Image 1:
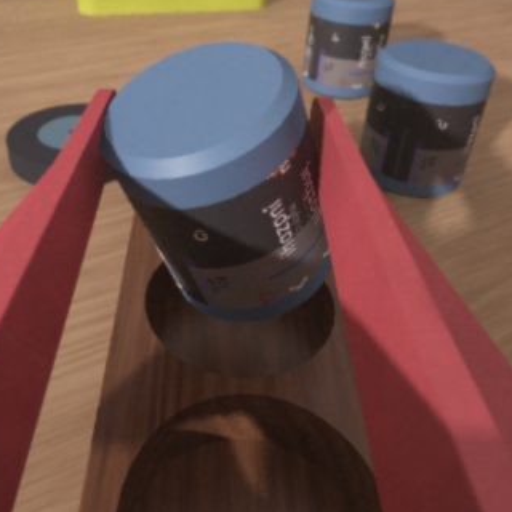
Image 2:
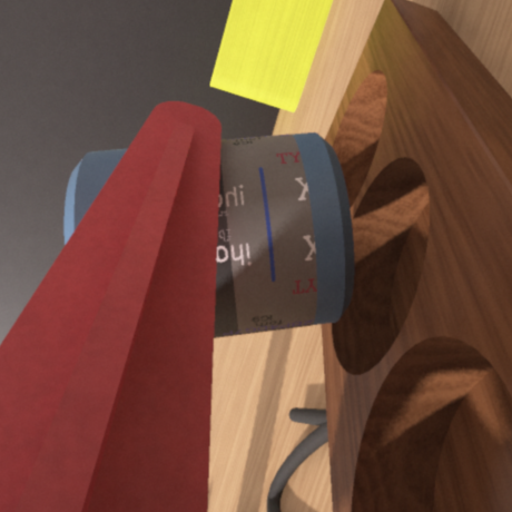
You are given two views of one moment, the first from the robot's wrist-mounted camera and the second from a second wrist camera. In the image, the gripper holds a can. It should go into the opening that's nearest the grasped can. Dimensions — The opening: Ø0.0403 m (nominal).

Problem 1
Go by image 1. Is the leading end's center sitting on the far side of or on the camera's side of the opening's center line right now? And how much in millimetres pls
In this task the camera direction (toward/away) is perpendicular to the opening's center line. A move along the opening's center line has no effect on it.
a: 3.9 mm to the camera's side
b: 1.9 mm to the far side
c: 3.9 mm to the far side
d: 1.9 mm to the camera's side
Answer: c

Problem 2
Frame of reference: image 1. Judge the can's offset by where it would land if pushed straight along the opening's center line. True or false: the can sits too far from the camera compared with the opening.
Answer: True

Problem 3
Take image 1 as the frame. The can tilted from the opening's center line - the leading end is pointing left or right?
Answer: right

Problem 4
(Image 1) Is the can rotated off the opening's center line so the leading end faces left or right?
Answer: right

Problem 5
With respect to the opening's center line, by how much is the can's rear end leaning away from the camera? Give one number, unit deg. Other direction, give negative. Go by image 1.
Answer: -12

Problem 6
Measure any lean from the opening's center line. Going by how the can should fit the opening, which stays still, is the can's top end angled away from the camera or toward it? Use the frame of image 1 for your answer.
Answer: The top end is angled 12 degrees toward the camera.

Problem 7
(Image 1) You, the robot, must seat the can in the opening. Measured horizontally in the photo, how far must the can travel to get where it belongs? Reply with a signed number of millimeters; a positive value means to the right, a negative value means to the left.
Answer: -2.6 mm

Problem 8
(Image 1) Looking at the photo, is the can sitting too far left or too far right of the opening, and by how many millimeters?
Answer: Too far right, 2.6 mm

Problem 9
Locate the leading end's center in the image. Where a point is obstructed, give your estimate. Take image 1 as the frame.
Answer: (255, 254)

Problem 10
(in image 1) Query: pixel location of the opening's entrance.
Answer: (239, 297)

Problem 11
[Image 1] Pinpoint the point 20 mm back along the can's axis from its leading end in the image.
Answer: (229, 189)

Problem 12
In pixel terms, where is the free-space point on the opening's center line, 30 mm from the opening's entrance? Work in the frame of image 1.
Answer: (249, 179)

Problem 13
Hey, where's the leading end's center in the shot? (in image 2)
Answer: (332, 225)

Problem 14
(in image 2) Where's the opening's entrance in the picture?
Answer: (372, 262)

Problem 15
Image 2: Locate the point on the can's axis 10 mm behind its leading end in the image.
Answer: (278, 231)

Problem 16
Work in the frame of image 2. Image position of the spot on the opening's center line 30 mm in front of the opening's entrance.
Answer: (213, 219)

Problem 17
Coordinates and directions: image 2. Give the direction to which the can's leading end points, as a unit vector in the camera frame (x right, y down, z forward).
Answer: [0.99, -0.10, 0.11]

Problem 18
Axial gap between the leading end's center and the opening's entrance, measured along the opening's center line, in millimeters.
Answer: 8.9 mm

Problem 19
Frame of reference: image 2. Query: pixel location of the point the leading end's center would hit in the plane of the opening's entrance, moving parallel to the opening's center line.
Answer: (376, 238)

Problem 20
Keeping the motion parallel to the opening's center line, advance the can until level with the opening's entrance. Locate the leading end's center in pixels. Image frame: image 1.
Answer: (252, 285)

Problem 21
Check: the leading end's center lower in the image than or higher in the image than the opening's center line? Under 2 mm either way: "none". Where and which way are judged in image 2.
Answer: higher

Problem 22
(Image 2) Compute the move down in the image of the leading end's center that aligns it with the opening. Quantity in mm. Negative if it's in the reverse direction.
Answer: 4.6
